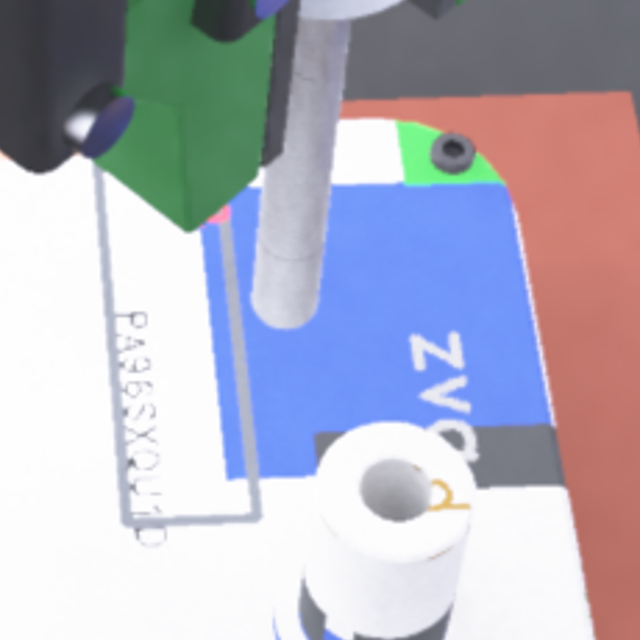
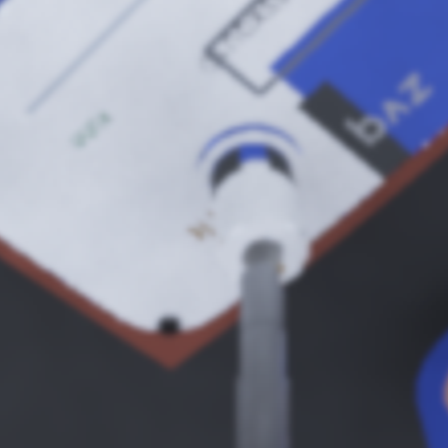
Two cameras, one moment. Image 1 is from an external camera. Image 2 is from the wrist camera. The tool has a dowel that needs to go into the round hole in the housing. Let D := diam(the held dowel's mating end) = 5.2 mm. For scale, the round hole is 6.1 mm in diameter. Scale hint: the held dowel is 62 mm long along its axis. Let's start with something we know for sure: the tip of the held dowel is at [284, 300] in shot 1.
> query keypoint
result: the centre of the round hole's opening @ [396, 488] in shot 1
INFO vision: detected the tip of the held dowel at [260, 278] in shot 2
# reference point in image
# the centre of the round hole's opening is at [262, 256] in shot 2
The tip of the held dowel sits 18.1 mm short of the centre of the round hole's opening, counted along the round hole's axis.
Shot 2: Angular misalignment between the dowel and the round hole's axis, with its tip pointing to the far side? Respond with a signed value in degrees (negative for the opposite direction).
-1

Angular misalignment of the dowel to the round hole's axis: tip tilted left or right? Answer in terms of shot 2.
Right

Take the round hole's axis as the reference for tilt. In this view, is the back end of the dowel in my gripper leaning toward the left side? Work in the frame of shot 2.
Yes

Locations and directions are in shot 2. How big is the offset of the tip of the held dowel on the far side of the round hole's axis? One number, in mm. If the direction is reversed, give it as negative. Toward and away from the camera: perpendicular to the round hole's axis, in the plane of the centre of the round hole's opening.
-11.8

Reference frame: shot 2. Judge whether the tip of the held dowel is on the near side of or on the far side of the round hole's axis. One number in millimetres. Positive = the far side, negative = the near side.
-11.8
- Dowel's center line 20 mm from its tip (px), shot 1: [298, 161]
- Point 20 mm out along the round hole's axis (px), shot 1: [422, 352]
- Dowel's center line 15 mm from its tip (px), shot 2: [262, 367]
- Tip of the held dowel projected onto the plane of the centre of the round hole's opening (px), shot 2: [248, 192]
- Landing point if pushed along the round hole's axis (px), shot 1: [268, 424]

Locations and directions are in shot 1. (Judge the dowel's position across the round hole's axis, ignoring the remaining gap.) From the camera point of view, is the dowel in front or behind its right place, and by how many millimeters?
Behind, 4.0 mm
